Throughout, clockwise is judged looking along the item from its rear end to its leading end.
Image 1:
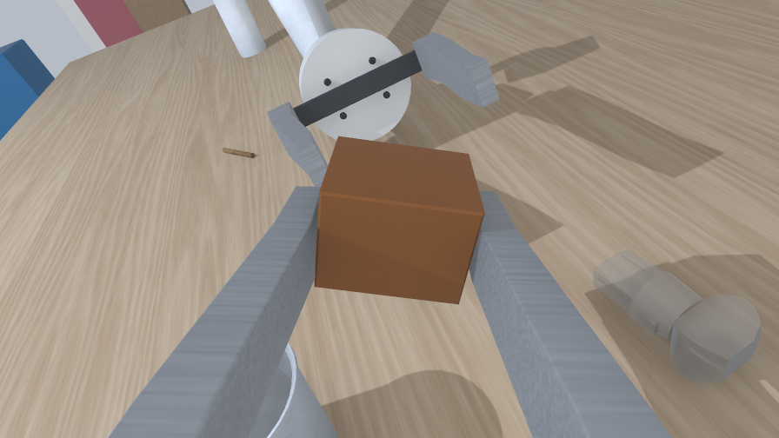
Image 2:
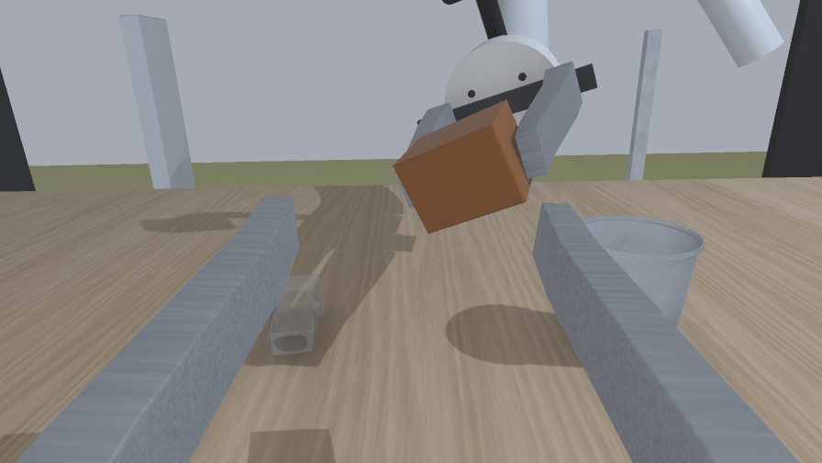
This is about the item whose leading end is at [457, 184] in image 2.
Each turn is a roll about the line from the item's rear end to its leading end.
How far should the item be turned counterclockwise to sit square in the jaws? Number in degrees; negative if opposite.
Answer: 6

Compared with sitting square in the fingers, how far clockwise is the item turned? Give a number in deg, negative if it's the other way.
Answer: 6
